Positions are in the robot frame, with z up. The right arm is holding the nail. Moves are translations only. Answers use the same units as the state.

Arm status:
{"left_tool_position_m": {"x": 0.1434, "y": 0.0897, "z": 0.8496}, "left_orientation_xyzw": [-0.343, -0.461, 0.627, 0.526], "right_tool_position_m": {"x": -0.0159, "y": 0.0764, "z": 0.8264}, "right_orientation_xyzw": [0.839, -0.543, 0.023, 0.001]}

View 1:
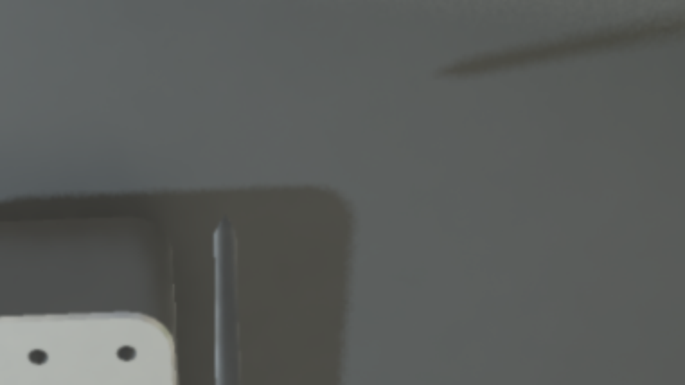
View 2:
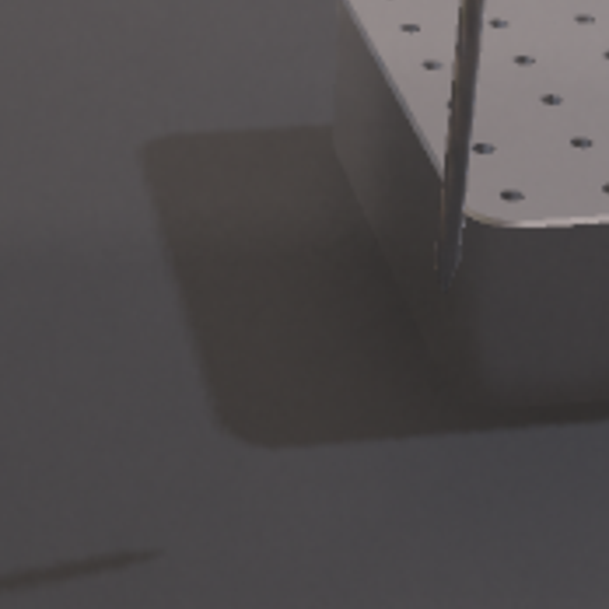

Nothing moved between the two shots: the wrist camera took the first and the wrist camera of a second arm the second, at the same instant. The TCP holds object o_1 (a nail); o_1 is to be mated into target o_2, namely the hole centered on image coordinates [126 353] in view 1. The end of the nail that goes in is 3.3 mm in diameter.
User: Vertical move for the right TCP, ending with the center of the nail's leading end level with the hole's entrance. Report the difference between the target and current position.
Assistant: {"x": 0.0000, "y": 0.0000, "z": -0.0012}
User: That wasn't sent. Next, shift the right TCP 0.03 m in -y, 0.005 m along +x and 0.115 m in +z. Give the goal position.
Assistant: {"x": -0.0109, "y": 0.0464, "z": 0.9414}
